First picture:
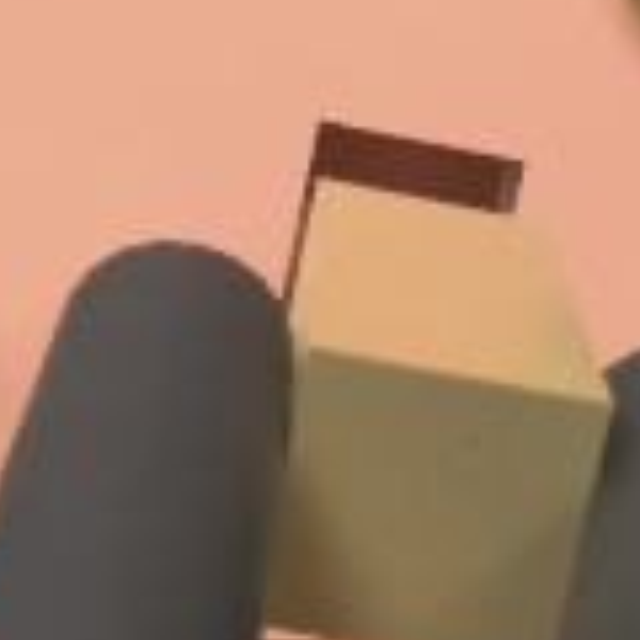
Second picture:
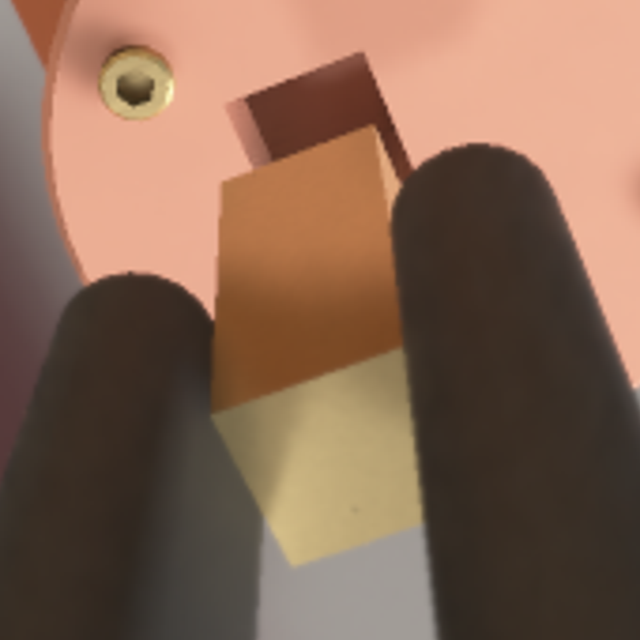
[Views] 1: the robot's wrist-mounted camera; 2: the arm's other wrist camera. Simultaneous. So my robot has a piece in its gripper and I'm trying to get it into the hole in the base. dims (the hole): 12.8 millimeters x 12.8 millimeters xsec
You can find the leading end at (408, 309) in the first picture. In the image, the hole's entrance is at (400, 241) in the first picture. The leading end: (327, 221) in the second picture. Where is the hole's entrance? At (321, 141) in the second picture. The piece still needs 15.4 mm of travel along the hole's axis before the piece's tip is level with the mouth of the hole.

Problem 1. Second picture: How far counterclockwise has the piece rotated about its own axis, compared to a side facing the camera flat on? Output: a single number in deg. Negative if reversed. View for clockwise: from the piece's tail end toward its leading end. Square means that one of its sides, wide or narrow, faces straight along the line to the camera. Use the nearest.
17
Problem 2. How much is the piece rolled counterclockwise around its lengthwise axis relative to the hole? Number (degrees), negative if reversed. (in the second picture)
0
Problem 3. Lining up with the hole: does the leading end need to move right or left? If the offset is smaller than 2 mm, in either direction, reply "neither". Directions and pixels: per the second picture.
neither
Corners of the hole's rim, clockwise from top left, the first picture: (318, 119), (526, 161), (481, 359), (276, 319)
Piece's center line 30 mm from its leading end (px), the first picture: (428, 499)
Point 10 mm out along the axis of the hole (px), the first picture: (404, 284)
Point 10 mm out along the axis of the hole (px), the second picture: (325, 191)
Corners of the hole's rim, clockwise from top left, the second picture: (222, 104), (363, 50), (417, 177), (280, 229)
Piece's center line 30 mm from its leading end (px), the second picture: (347, 440)
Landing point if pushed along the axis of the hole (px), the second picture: (320, 142)
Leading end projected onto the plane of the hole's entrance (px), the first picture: (402, 241)
